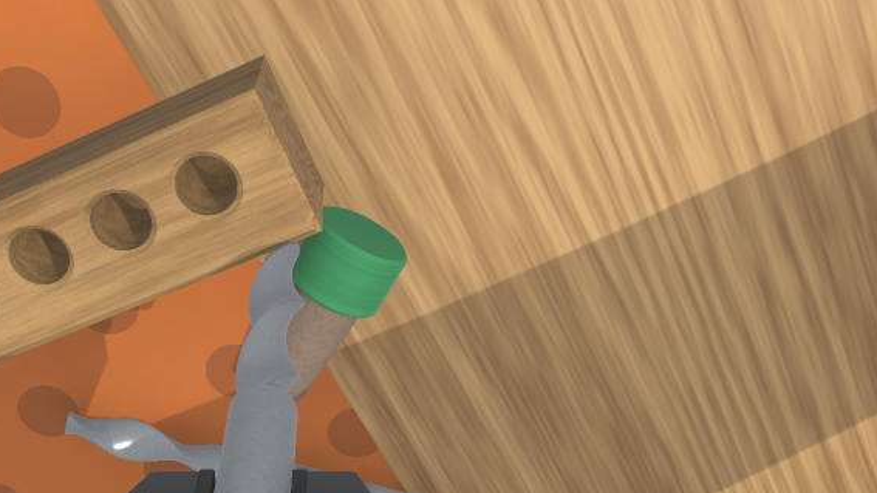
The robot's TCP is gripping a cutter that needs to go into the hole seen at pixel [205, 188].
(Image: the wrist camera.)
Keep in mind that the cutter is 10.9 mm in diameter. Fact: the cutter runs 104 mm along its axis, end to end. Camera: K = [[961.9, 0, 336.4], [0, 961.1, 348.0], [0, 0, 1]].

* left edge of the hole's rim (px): (174, 180)
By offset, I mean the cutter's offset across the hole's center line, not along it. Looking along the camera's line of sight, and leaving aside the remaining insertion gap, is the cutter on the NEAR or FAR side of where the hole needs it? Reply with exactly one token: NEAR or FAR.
FAR
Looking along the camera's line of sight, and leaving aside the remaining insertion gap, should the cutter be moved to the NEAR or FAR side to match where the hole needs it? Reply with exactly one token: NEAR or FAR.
NEAR
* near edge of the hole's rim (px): (211, 158)
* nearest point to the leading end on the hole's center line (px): (204, 189)
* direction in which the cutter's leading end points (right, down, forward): [0.00, -0.49, 0.87]
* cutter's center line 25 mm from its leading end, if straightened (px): (275, 316)
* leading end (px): (281, 261)
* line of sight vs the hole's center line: 21°
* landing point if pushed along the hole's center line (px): (282, 259)
